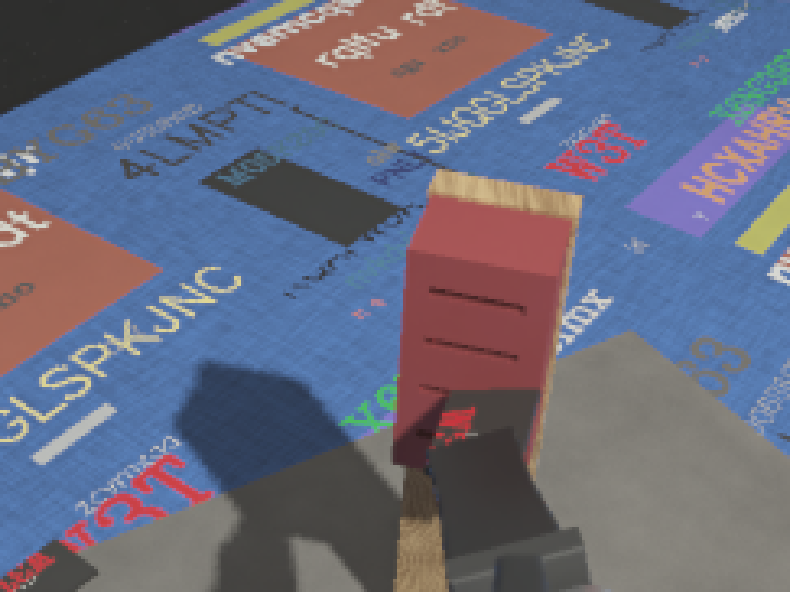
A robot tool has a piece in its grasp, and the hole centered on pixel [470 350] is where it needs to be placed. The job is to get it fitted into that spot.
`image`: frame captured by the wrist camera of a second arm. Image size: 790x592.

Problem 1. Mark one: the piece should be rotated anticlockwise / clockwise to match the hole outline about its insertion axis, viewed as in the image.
clockwise

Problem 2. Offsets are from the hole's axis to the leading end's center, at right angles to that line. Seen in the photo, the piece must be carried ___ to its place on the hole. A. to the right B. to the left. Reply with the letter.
B

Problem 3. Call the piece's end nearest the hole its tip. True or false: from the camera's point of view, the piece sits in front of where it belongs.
False

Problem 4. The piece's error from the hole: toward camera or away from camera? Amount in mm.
Away from camera, 9.7 mm.

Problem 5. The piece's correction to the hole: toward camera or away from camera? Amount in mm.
Toward camera, 9.7 mm.
